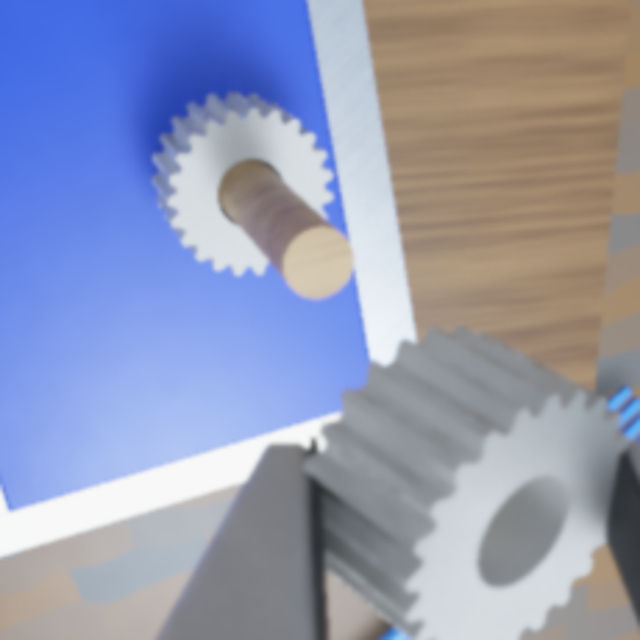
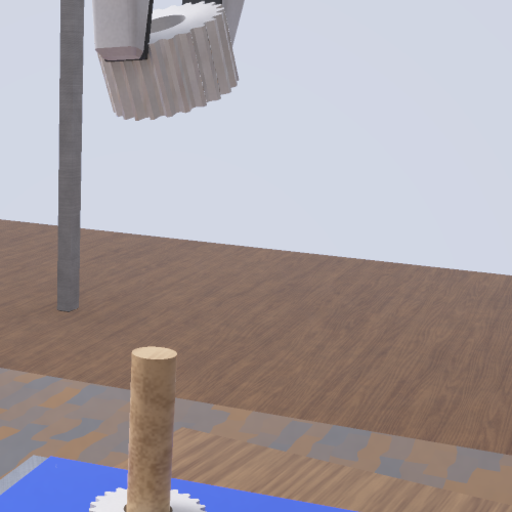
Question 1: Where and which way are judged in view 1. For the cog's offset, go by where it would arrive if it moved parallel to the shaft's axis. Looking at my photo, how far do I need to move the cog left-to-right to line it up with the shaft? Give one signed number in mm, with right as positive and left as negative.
+8.4 mm
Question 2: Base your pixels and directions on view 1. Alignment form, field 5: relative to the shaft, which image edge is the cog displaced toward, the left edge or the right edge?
Left edge
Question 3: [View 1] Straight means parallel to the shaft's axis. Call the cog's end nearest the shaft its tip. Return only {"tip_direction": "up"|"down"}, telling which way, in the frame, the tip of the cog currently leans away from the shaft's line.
{"tip_direction": "up"}
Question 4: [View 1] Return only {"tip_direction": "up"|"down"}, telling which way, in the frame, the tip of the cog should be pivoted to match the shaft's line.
{"tip_direction": "down"}
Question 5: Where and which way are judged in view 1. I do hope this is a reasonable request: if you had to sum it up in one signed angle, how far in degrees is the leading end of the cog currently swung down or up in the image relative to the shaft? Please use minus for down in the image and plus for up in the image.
+6°
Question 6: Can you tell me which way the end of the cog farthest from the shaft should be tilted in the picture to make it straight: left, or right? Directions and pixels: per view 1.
Left
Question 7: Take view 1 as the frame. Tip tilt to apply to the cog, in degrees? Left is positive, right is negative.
-21°
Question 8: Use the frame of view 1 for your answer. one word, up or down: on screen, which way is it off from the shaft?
down
